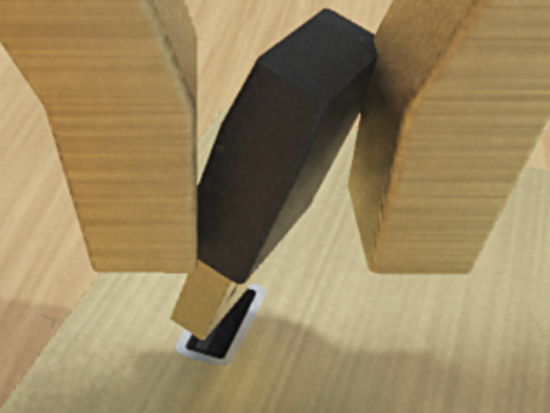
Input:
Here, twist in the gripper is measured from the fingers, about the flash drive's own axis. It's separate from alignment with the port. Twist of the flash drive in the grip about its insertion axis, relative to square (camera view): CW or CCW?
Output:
CW

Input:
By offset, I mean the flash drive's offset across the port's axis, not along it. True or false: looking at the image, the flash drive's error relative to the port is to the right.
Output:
False

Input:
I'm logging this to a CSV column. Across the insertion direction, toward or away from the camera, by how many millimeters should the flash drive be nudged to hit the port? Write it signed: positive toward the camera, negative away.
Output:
-2

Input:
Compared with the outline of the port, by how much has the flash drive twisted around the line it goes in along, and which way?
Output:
Clockwise, 8.6°.

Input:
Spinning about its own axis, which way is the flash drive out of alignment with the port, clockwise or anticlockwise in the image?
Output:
It's out clockwise.

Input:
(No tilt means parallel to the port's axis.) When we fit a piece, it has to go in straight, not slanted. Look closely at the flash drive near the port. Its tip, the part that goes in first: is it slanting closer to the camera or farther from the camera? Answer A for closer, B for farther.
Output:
B

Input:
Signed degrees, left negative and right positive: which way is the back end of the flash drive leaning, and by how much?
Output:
+16.2°

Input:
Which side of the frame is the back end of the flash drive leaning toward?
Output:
Right

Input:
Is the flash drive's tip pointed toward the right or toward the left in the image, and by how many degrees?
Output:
Toward the left, 16.2°
